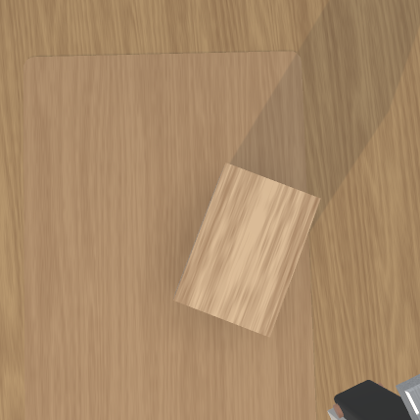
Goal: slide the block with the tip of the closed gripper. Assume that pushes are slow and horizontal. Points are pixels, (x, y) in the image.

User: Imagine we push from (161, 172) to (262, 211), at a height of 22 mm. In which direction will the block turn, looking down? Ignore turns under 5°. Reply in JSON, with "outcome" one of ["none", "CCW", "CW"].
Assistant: {"outcome": "CW"}
